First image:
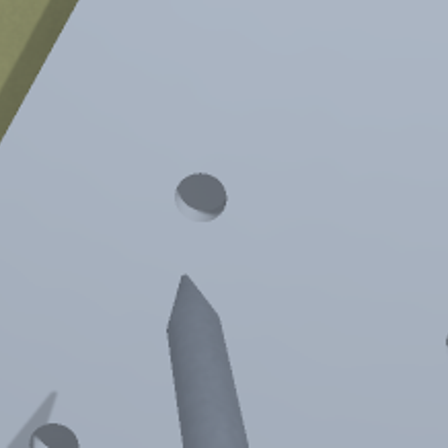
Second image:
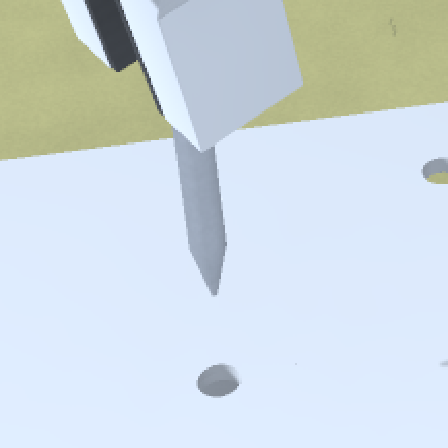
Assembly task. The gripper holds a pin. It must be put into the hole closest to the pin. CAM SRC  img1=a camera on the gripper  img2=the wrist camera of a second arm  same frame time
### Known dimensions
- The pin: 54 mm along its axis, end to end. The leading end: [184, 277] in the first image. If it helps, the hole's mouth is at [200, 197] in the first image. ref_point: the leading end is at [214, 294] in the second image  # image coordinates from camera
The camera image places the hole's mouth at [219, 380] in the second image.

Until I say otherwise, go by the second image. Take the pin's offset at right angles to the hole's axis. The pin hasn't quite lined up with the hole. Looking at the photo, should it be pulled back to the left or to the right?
It should be pulled back to the left.

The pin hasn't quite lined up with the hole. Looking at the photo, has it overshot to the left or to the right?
It has overshot to the right.

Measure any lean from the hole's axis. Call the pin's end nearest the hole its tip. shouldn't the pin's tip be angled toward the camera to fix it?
no

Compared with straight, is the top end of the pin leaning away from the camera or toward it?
Away
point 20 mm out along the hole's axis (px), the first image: [178, 290]
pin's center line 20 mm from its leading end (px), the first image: [215, 443]
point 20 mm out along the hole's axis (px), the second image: [201, 273]
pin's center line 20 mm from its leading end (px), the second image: [195, 155]
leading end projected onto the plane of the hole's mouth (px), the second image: [227, 375]
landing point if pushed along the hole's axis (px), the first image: [201, 209]
